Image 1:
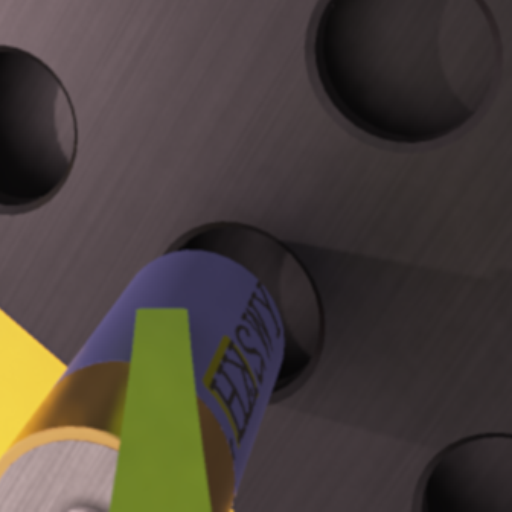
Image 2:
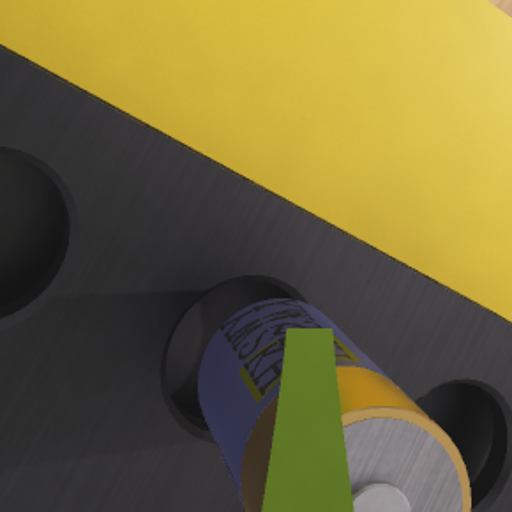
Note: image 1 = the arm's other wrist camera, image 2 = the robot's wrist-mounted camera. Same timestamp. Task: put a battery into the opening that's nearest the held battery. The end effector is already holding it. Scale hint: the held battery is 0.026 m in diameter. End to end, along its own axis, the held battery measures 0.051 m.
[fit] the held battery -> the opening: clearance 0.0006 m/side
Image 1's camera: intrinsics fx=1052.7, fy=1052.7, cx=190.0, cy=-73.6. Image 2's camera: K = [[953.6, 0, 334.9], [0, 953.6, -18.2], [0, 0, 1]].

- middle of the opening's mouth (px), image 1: (234, 314)
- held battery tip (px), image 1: (200, 331)
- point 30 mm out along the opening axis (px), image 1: (161, 394)
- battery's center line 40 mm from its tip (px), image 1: (117, 488)
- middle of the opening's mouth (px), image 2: (243, 359)
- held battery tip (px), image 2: (273, 376)
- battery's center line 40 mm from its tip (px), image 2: (347, 481)
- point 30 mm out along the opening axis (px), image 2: (308, 437)
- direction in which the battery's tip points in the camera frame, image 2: [-0.30, 0.05, 0.95]
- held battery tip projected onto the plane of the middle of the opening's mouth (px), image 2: (257, 357)
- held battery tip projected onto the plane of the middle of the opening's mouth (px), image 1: (219, 312)
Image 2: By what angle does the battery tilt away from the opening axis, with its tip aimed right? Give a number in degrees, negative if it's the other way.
7
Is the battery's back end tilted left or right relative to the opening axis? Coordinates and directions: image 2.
left
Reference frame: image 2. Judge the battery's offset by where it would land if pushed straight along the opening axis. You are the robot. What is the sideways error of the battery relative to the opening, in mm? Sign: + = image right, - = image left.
+3 mm
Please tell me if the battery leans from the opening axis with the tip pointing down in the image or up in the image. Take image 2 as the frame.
down
